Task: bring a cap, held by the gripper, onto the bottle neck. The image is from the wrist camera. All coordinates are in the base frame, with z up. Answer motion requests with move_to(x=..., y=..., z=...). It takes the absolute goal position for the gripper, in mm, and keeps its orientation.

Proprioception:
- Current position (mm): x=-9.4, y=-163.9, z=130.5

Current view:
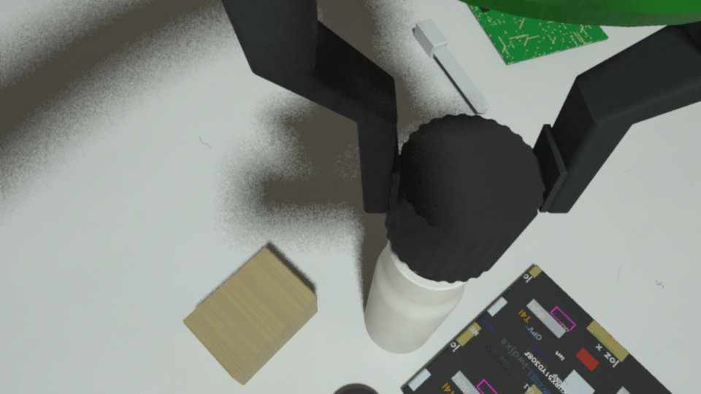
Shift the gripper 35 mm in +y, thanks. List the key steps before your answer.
Now at x=-9.4, y=-163.9, z=130.5
Move by x=0.0, y=35.0, z=0.0
x: -9.4 + 0.0 = -9.4
y: -163.9 + 35.0 = -128.9
z: 130.5 + 0.0 = 130.5
So: move_to(x=-9.4, y=-128.9, z=130.5)
